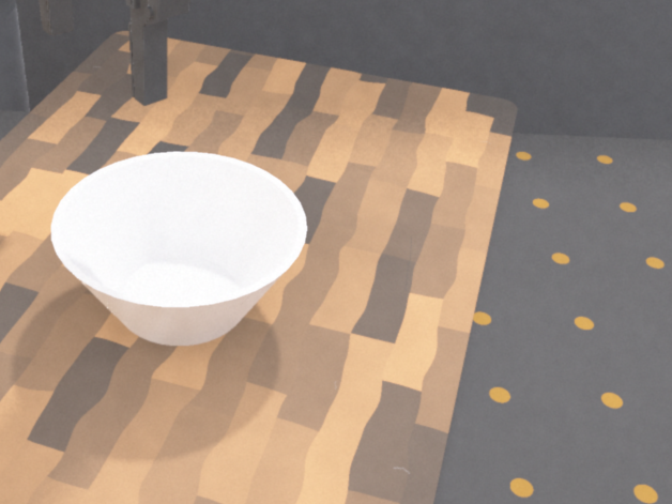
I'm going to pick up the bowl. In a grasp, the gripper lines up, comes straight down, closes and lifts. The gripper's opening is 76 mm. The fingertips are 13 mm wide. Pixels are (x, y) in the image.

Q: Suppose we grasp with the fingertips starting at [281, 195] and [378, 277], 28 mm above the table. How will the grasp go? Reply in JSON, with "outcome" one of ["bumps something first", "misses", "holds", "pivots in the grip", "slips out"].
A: {"outcome": "misses"}
